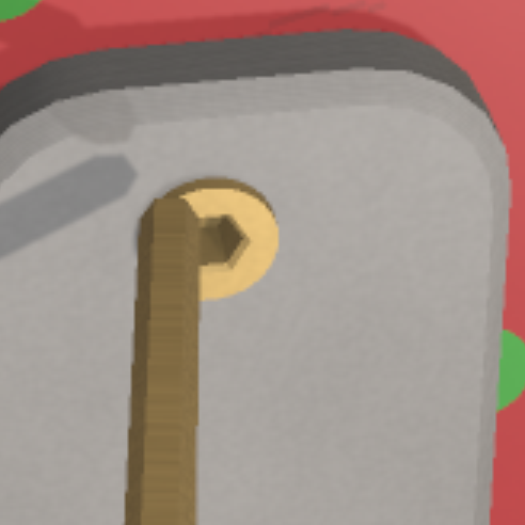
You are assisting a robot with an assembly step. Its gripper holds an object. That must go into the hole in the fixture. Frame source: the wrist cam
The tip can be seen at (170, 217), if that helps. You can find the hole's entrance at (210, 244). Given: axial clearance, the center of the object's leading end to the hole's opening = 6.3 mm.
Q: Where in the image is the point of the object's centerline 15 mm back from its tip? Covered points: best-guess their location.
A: (164, 379)
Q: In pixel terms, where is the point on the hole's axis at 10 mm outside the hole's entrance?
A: (232, 337)
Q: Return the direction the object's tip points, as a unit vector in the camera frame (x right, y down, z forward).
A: [0.00, -0.51, 0.86]
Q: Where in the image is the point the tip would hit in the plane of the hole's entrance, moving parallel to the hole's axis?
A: (158, 161)
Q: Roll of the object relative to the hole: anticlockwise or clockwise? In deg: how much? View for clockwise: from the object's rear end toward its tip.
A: 1.0° clockwise
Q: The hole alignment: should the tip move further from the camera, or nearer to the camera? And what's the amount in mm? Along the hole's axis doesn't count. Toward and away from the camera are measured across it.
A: 7.9 mm further
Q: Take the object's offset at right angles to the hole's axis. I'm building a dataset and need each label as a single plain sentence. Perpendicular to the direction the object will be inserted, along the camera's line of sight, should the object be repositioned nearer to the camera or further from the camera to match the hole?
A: It should be repositioned further from the camera.
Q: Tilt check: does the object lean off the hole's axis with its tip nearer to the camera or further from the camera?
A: nearer
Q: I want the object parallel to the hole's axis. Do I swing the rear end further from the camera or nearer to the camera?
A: nearer
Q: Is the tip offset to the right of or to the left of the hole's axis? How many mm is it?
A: 2.3 mm left
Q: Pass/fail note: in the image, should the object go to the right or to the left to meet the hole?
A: To the right
